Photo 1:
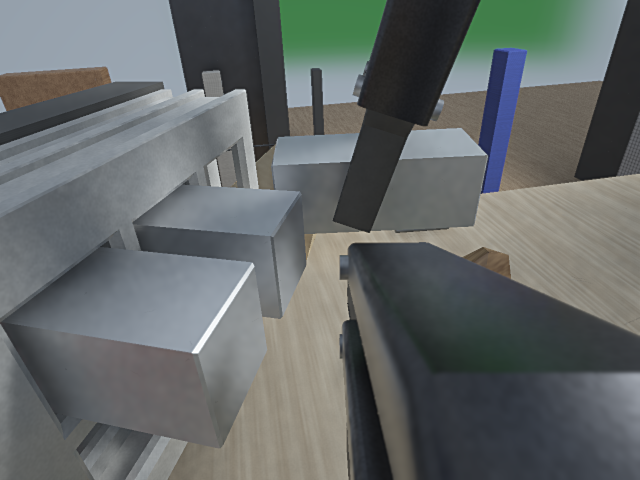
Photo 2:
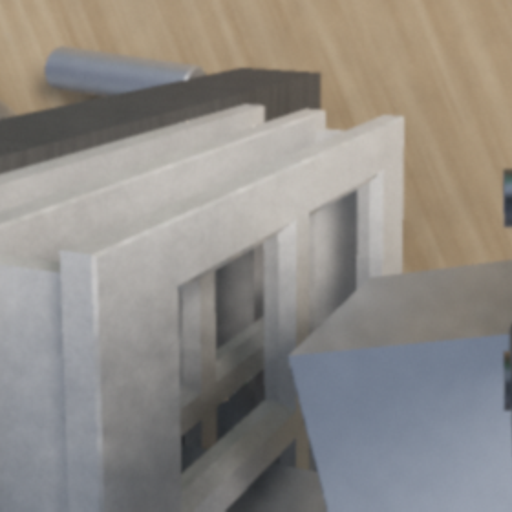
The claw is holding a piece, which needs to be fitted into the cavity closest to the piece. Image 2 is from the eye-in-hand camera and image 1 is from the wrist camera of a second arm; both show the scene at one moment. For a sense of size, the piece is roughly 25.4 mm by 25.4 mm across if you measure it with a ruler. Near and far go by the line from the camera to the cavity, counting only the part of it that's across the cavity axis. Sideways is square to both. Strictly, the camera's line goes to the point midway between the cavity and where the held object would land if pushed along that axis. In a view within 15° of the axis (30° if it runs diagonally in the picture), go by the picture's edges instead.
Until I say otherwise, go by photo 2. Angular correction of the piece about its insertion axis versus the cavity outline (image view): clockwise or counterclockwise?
clockwise
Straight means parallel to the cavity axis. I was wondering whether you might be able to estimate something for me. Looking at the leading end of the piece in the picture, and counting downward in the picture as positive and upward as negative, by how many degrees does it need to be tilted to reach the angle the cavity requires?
-12°
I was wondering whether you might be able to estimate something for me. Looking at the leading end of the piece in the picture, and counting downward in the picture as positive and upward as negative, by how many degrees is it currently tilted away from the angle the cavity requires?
+12°
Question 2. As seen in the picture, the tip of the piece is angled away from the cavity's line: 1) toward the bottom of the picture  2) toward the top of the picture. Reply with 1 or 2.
1
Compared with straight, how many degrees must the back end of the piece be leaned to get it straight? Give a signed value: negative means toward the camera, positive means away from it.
+7°
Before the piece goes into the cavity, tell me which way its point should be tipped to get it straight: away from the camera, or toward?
Toward
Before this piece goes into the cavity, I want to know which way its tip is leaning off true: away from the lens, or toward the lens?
Away from the lens
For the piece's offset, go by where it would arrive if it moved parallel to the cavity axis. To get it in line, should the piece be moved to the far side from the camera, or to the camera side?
To the far side from the camera, 3.2 mm.
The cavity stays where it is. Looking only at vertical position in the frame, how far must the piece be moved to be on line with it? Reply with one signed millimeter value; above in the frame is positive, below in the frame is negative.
+3.6 mm
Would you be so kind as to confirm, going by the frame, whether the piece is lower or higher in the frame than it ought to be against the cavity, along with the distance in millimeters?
Lower, 3.6 mm
